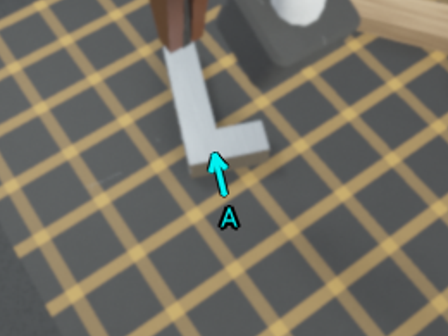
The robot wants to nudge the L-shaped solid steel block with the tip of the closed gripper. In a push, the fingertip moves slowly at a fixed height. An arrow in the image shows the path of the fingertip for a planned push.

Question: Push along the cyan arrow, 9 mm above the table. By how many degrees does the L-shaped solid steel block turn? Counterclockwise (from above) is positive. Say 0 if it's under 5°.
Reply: 0
